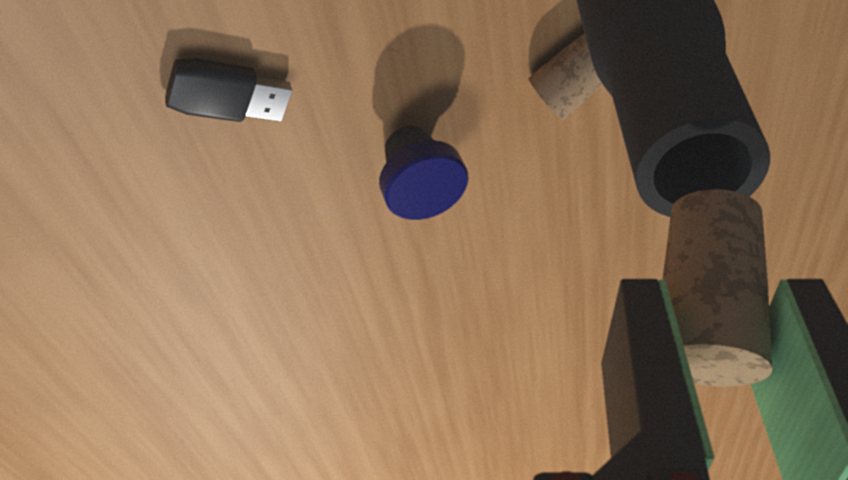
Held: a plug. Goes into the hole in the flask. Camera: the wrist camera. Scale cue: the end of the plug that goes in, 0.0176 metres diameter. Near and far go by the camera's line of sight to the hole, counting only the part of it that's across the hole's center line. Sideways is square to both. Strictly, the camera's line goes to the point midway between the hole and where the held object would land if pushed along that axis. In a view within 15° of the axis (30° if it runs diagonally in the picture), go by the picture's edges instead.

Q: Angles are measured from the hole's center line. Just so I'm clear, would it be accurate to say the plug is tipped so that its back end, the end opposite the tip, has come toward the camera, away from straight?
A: No
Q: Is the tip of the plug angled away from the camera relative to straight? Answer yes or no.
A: no
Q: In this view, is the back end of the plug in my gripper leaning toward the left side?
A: Yes
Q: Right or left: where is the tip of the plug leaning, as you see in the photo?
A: right
